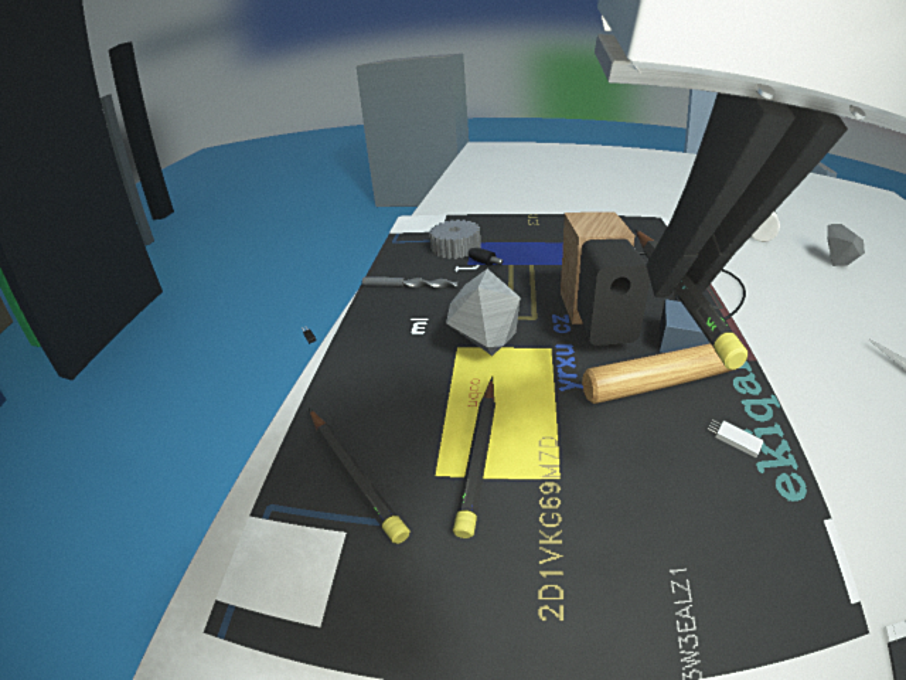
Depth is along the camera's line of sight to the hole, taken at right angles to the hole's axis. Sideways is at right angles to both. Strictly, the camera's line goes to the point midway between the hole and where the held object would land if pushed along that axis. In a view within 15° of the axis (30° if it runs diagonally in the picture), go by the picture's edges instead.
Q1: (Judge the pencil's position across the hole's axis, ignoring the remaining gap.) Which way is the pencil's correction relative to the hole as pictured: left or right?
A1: Left
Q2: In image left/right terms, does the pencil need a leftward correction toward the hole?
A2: Yes
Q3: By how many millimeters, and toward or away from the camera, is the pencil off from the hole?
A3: 35 mm toward the camera.
